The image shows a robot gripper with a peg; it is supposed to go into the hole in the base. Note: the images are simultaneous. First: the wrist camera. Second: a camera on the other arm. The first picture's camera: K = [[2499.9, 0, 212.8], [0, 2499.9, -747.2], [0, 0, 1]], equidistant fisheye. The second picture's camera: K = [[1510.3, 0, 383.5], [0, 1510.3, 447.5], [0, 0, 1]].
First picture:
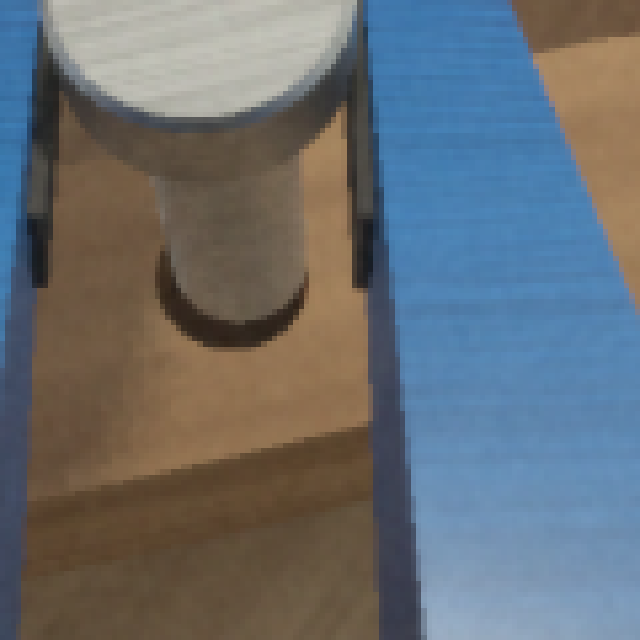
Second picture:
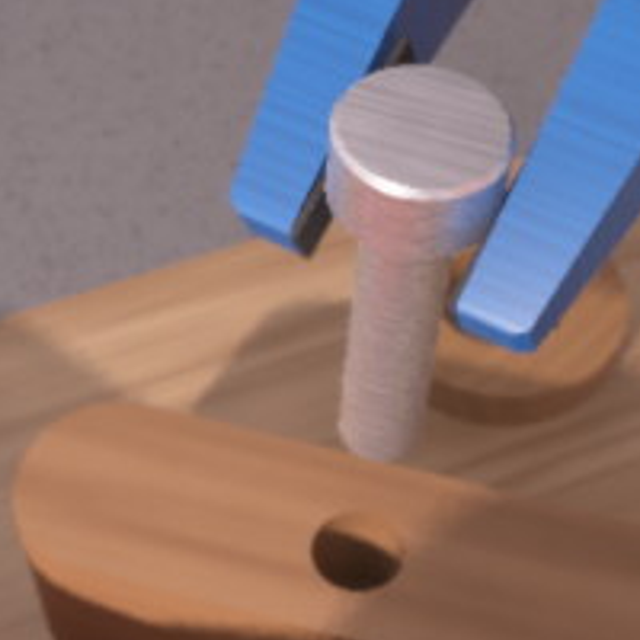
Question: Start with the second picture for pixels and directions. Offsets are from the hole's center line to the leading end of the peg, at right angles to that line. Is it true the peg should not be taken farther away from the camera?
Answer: Yes

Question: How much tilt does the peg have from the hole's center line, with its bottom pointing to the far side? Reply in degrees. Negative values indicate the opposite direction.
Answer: 2

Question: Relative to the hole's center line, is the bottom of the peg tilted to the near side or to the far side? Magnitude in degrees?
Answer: 2° to the far side

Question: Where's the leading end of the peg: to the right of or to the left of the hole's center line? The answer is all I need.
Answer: right

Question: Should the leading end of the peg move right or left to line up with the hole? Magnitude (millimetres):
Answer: 1.7 mm left
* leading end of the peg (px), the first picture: (240, 258)
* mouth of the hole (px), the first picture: (232, 278)
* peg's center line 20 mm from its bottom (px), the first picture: (221, 138)
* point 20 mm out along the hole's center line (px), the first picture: (237, 177)
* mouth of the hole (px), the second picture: (358, 550)
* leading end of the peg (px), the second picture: (380, 427)
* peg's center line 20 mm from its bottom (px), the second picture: (399, 295)
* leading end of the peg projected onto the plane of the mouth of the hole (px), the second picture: (375, 522)
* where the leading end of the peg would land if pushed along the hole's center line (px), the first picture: (235, 336)
